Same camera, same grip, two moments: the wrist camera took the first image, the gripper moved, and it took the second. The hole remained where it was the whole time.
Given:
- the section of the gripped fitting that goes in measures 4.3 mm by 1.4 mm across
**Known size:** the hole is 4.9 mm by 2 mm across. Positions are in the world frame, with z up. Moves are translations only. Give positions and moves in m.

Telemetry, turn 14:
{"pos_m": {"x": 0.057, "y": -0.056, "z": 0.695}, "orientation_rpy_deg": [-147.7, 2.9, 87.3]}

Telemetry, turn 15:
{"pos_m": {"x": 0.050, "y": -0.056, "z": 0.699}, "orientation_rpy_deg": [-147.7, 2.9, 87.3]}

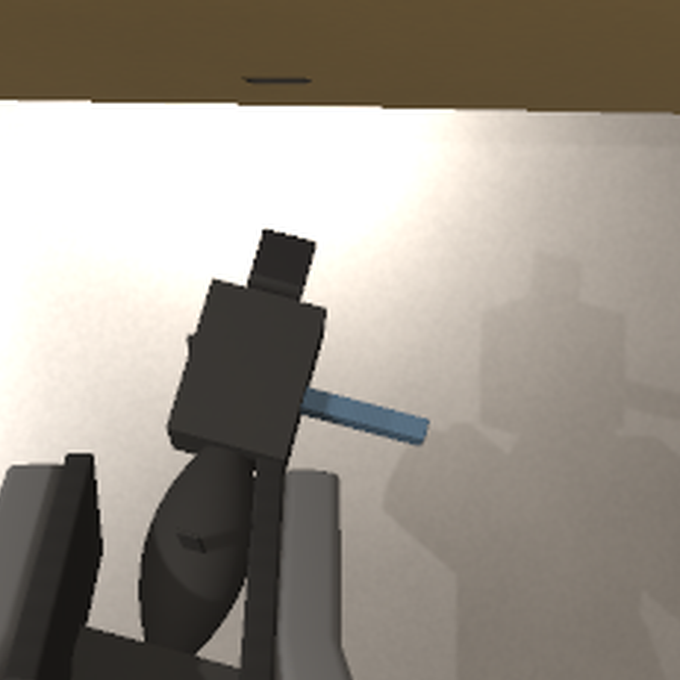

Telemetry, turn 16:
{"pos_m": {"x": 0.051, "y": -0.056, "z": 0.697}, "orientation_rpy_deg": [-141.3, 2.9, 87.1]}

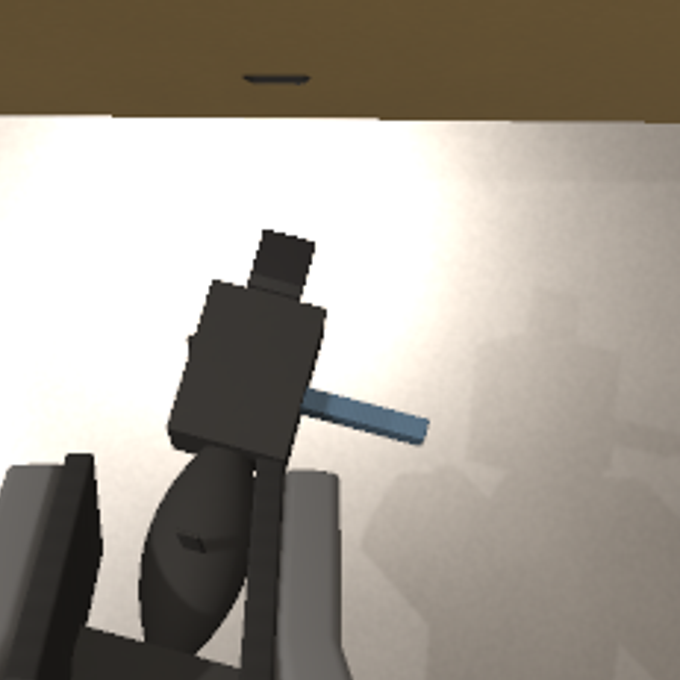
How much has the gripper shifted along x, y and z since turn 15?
{"x": 0.001, "y": 0.000, "z": -0.002}
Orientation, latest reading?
[-141.3, 2.9, 87.1]
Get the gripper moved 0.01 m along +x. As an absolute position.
{"x": 0.061, "y": -0.056, "z": 0.697}
